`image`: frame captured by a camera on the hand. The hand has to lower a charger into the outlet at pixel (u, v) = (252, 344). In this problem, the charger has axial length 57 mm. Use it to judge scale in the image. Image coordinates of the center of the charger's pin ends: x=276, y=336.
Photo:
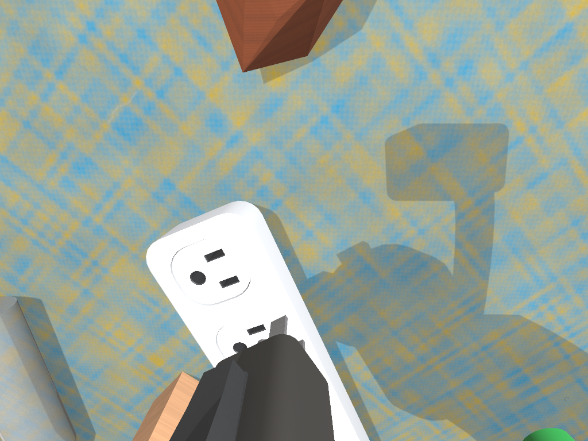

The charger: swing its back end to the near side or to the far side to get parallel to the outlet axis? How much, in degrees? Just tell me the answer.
0°
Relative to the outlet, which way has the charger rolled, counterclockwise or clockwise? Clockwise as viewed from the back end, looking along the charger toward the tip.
Counterclockwise
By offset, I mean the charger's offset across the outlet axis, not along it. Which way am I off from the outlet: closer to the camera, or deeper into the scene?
Closer to the camera.
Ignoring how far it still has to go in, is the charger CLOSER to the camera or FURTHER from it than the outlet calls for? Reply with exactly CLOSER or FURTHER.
CLOSER
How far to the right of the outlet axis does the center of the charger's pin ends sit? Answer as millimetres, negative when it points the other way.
9.4
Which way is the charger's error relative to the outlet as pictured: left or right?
Right
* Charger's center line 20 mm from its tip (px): x=271, y=385
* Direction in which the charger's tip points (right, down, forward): [0.02, -0.31, 0.95]
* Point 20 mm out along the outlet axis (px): x=242, y=385
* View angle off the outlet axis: 45°
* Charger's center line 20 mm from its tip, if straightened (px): x=271, y=385
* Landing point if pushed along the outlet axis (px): x=278, y=316
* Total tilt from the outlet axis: 0°
